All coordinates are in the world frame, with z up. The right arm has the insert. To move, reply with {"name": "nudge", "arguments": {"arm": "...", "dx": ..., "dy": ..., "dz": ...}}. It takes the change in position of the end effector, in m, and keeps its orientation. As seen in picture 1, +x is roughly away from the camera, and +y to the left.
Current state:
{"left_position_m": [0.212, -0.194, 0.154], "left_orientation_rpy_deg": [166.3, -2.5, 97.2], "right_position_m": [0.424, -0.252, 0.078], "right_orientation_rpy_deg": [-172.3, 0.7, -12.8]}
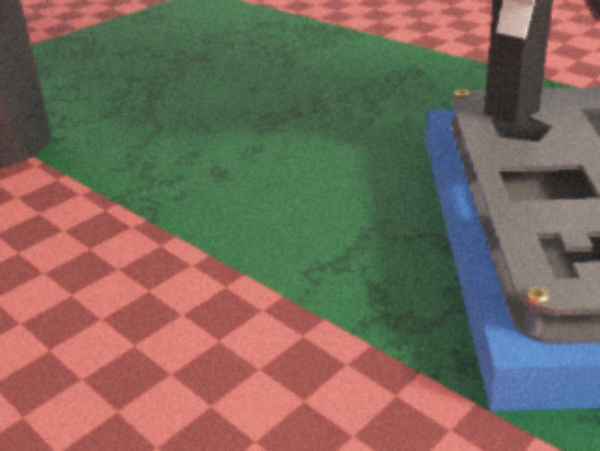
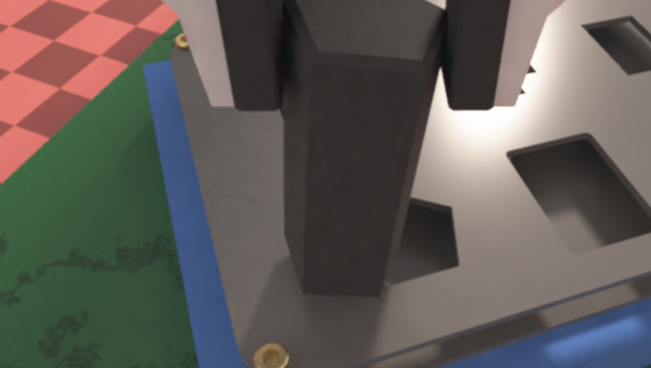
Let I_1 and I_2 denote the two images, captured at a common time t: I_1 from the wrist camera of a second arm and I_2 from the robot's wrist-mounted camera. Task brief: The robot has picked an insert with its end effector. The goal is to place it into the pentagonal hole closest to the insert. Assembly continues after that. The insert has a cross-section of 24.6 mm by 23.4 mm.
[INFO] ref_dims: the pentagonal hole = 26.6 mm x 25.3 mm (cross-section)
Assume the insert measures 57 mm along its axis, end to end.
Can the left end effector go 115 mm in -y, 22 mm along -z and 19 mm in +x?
{"name": "nudge", "arguments": {"arm": "left", "dx": 0.019, "dy": -0.115, "dz": -0.022}}
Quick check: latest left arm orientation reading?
[166.3, -2.5, 97.2]
